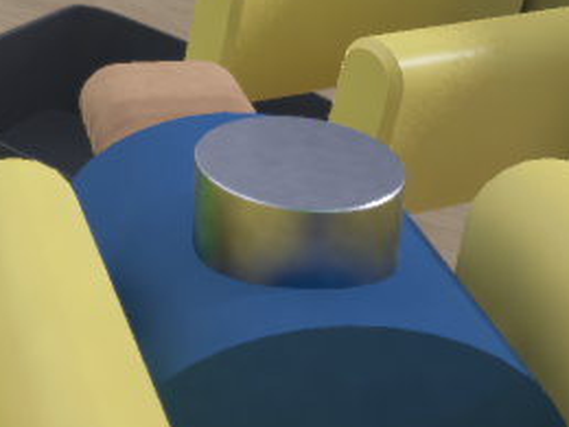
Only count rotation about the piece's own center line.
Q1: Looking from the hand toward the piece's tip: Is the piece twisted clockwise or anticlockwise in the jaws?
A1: Anticlockwise

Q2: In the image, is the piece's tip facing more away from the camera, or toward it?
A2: Away

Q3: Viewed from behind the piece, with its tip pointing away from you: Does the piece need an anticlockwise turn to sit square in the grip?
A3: No

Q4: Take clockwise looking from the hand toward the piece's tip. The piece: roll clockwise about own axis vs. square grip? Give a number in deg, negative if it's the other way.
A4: -4.6

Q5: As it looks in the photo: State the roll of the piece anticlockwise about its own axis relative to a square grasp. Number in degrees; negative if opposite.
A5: 4.6
